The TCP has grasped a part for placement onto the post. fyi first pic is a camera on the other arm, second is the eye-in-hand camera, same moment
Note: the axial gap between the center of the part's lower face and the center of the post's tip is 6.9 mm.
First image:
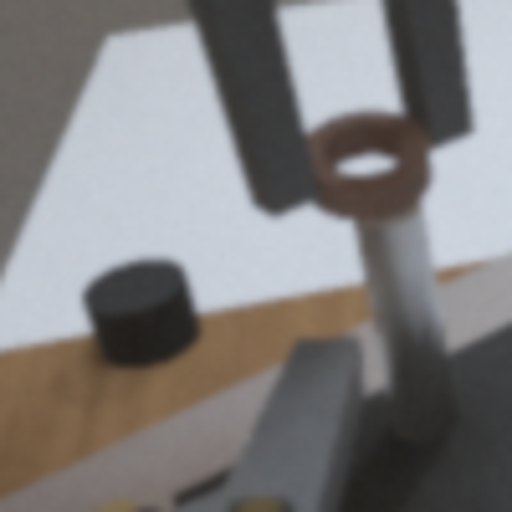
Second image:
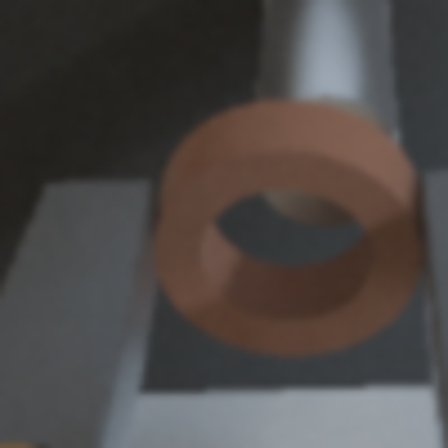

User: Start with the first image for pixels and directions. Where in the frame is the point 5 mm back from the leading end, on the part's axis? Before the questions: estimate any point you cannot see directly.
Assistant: (365, 158)
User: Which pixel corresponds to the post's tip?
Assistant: (387, 208)
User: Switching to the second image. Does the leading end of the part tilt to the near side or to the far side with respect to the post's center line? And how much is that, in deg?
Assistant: 12 degrees to the near side
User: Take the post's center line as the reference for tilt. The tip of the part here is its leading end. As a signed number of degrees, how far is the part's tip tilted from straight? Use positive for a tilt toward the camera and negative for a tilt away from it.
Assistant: +12°
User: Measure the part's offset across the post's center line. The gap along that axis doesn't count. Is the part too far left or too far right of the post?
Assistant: left
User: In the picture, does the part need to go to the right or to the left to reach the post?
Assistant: It needs to go to the right.
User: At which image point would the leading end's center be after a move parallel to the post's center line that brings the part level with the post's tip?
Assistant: (291, 168)
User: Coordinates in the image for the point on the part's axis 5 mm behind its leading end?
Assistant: (288, 239)
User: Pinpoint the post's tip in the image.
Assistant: (325, 161)
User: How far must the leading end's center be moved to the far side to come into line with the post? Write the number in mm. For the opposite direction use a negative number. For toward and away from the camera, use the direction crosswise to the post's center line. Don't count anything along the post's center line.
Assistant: -0.8
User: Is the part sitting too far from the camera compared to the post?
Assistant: Yes
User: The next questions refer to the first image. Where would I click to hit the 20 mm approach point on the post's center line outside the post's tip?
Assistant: (368, 106)
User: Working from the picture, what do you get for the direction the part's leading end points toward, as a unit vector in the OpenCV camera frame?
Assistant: [0.06, 0.73, 0.68]
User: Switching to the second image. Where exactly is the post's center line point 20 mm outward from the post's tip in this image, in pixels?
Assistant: (325, 267)
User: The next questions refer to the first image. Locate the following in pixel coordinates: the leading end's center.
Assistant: (368, 181)
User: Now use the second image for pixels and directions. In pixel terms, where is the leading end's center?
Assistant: (290, 202)
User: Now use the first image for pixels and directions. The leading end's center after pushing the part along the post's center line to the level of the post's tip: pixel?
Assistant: (374, 215)
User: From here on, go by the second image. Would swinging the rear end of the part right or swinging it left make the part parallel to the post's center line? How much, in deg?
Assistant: 1 degree right
